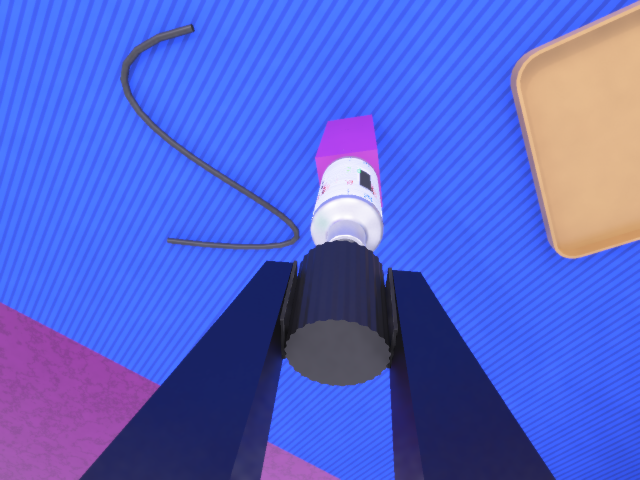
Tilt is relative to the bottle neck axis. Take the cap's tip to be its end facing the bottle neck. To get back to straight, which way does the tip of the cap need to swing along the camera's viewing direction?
Away from the camera
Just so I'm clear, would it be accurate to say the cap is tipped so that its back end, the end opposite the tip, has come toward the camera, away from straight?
No
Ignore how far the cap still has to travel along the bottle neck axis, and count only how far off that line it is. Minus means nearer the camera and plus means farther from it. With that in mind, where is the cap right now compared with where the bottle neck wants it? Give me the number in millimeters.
-22.3 mm
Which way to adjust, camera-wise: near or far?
Far.
